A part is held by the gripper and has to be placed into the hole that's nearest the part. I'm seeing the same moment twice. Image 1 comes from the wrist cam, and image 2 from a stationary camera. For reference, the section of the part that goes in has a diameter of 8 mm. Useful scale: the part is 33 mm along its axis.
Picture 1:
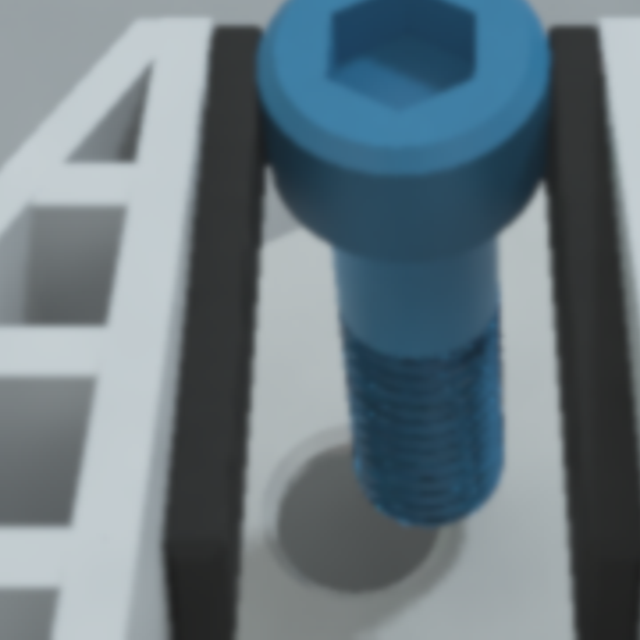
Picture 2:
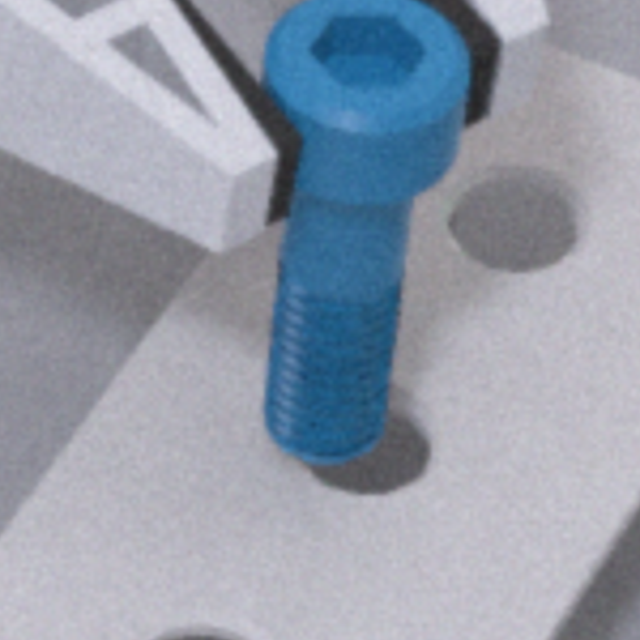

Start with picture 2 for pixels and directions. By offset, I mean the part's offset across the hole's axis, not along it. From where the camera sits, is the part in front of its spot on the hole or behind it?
in front

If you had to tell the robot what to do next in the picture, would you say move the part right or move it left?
I'd say move it right.
